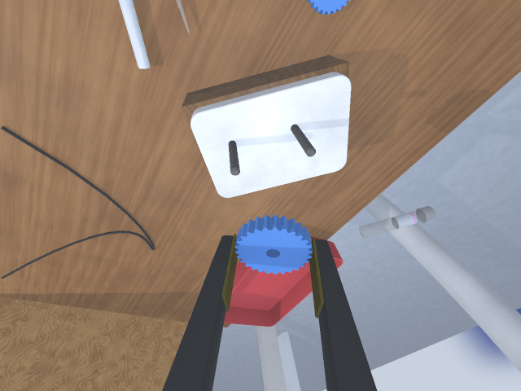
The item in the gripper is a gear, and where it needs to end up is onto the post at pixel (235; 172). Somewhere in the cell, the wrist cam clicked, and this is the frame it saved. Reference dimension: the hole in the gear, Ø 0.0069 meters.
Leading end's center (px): [273, 240]
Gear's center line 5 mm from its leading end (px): [273, 248]
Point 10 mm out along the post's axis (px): [236, 181]
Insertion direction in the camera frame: [-0.12, -0.63, 0.77]
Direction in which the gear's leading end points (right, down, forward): [0.08, -0.67, 0.74]
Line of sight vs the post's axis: 32°
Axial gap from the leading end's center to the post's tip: 50 mm
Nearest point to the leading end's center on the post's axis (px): [241, 228]
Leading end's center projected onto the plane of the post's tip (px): [259, 185]

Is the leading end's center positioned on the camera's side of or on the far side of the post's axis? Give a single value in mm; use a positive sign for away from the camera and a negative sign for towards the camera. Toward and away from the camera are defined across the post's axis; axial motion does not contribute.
13

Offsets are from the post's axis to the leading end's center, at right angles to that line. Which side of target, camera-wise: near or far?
Far.

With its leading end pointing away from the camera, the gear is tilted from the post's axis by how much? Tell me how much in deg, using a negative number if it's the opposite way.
-1

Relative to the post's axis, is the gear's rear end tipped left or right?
Left
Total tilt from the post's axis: 12°
